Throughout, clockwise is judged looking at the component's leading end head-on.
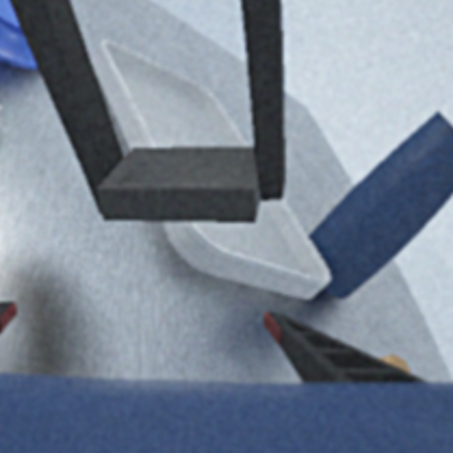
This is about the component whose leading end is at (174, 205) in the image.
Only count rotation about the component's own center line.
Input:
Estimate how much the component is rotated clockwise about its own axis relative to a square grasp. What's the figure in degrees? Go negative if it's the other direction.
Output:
6.3

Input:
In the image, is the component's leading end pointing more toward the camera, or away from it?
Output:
Toward

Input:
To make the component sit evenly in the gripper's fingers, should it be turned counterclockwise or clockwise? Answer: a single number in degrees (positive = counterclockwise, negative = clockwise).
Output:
6.3
